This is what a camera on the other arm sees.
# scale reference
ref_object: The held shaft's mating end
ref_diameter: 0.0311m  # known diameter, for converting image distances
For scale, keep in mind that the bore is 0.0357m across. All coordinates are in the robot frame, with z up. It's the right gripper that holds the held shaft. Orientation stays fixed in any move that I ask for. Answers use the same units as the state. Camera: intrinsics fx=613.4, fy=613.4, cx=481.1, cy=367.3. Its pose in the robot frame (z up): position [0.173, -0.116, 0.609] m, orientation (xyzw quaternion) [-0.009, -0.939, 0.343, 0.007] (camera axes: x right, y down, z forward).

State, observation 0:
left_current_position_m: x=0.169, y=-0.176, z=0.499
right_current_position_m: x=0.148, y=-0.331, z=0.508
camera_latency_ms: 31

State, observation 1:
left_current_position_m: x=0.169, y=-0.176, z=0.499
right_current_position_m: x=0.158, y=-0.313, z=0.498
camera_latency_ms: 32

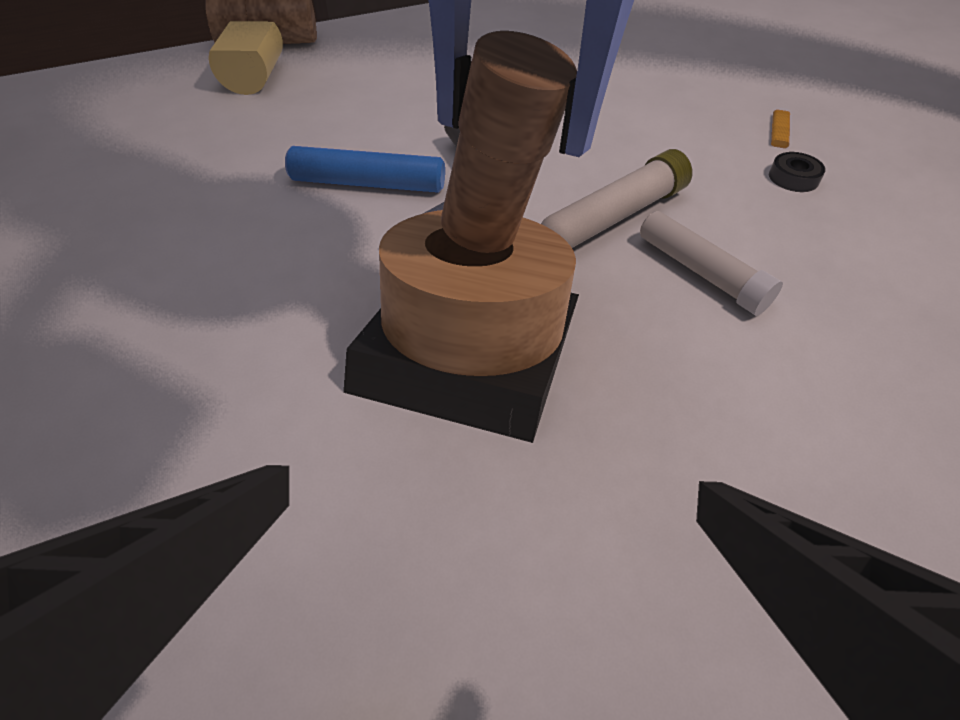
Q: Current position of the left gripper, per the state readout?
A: x=0.169, y=-0.176, z=0.499

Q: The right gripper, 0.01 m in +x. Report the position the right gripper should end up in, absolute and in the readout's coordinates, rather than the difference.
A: x=0.168, y=-0.313, z=0.498

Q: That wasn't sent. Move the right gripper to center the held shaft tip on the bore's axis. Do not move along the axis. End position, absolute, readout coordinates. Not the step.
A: x=0.161, y=-0.307, z=0.499
